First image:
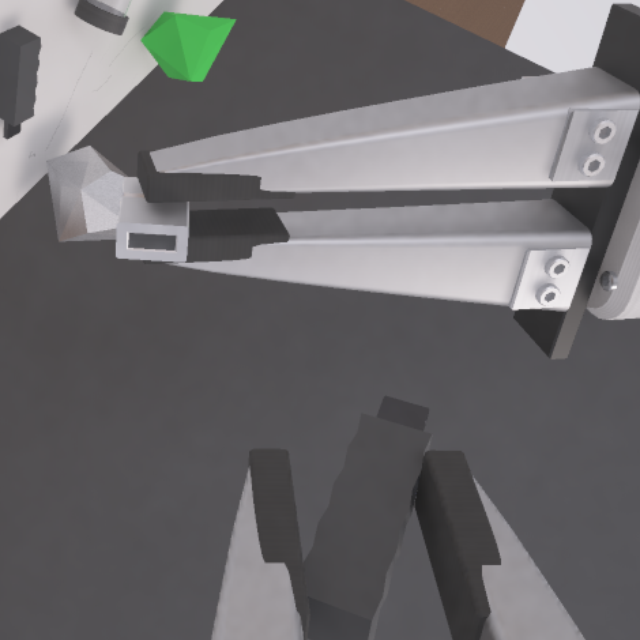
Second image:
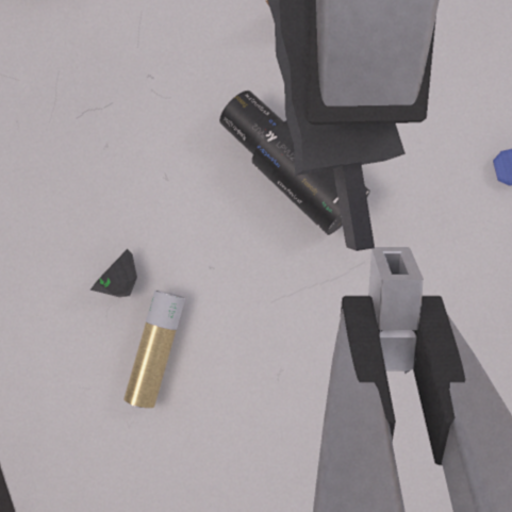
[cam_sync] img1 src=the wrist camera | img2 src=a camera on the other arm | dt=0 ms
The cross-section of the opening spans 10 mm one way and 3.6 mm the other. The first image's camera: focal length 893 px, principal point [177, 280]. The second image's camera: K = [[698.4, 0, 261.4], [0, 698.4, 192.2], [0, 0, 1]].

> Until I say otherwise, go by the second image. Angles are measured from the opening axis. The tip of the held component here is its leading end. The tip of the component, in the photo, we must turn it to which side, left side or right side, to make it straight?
left
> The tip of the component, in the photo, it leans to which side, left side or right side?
right
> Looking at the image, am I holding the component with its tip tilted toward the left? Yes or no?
No
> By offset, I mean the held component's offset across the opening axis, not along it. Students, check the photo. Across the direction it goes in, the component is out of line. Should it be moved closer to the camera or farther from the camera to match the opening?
Farther
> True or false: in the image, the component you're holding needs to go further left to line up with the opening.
False
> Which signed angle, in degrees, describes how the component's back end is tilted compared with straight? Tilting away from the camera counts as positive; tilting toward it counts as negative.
+21.4°
